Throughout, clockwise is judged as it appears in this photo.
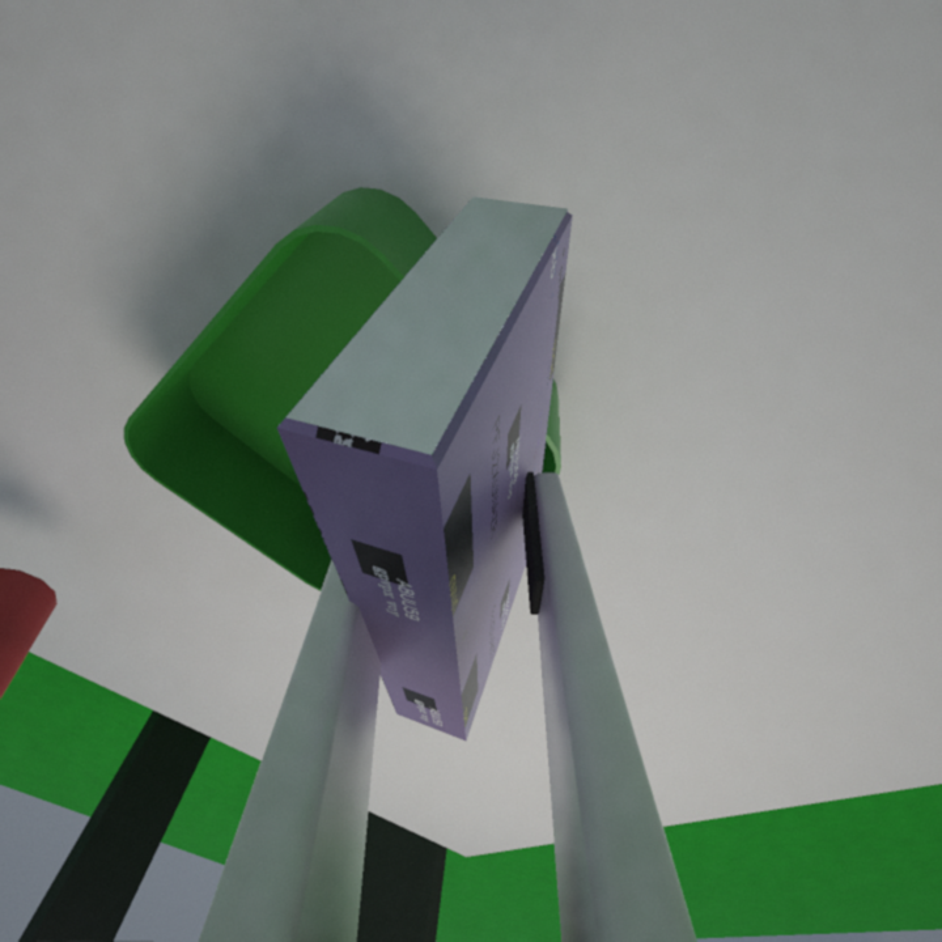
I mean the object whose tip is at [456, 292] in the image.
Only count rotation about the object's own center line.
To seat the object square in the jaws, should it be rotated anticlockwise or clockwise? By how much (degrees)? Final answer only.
anticlockwise, 20°
